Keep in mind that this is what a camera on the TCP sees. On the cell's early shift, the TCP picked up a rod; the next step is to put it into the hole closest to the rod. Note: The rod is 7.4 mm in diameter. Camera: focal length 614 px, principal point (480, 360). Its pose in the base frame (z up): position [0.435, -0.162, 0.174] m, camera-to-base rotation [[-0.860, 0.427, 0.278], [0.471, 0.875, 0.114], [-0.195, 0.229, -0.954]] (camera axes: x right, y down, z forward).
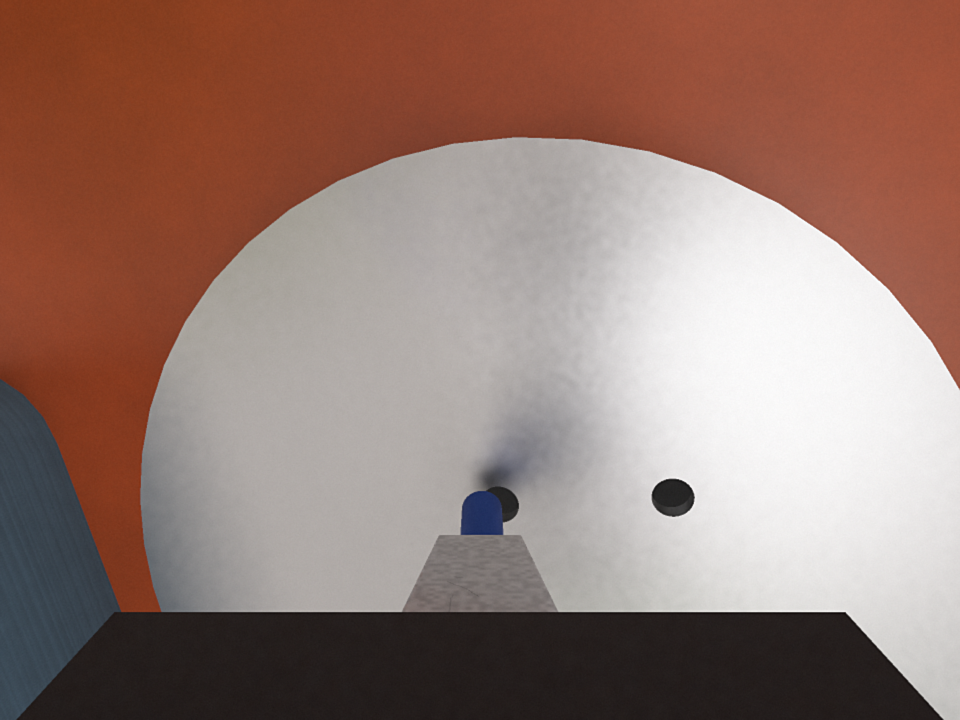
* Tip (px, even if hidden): (481, 506)
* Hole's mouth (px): (499, 504)
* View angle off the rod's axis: 27°
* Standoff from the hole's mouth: 5 mm
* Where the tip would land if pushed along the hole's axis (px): (487, 494)

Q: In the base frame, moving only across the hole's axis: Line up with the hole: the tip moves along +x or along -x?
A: -x

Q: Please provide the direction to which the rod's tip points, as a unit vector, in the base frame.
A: [0.17, -0.10, -0.98]

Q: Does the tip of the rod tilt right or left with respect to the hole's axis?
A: Left

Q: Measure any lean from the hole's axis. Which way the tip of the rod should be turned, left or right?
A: It should be turned to the right.

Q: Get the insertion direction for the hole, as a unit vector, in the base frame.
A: [0.00, 0.00, -1.00]

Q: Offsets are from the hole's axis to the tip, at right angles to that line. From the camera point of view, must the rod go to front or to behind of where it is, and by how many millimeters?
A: To behind, 1 mm

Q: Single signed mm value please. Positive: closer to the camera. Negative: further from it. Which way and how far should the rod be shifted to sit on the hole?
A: -1
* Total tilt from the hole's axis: 11°
